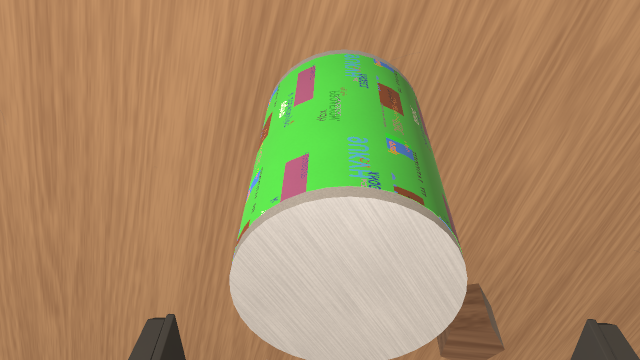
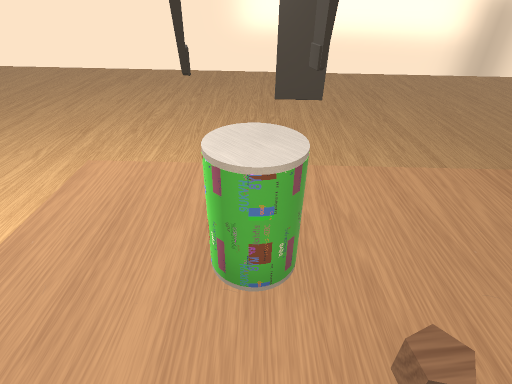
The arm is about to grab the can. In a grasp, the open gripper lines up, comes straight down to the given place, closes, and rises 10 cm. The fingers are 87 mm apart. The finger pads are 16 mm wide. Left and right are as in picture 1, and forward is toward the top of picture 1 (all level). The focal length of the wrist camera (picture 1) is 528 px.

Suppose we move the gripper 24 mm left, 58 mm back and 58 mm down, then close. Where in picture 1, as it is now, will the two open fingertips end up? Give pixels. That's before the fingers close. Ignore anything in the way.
[176, 310] and [408, 313]

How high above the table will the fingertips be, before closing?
92 mm

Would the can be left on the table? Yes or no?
Yes

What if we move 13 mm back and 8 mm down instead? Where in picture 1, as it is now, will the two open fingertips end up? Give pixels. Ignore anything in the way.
[196, 342] and [549, 347]

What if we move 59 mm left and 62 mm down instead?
[42, 177] and [313, 178]

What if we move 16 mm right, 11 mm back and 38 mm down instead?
[271, 256] and [571, 259]

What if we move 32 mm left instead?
[39, 334] and [430, 339]

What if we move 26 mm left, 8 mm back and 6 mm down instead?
[82, 336] and [445, 340]

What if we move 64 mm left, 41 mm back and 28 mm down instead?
[19, 346] and [297, 350]
